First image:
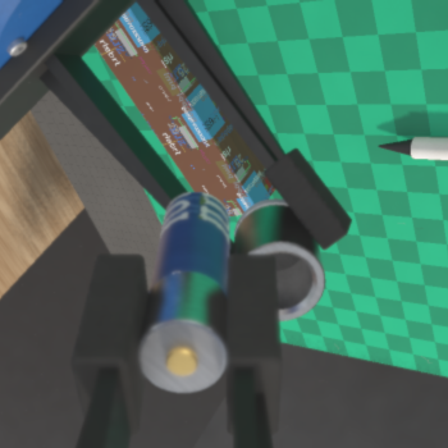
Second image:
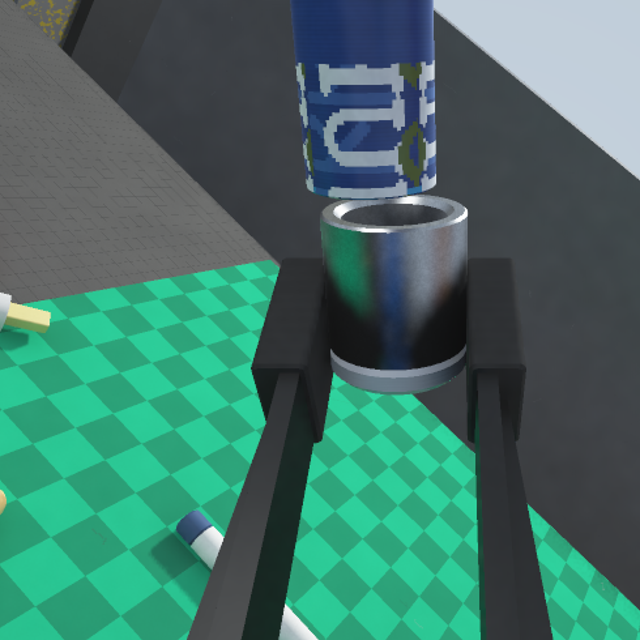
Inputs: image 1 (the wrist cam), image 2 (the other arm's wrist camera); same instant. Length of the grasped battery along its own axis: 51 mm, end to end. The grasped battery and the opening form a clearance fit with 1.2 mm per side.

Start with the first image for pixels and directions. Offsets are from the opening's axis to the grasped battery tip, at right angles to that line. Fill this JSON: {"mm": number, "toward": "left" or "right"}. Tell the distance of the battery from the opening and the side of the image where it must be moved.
{"mm": 19, "toward": "right"}
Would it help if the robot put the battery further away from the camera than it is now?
Yes
